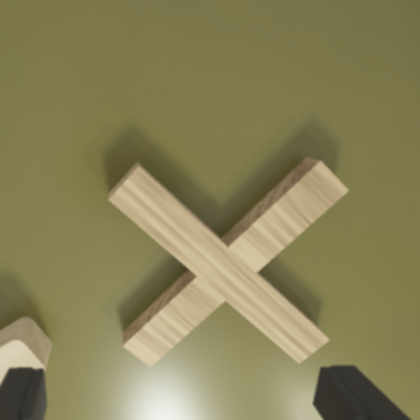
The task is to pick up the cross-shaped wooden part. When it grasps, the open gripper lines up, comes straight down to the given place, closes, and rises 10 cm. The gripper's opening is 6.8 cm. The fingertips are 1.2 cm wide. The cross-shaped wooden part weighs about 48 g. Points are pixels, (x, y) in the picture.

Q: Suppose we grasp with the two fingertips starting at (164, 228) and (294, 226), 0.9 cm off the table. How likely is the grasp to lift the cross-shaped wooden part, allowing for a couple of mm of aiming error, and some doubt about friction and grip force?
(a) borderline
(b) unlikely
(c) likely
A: b
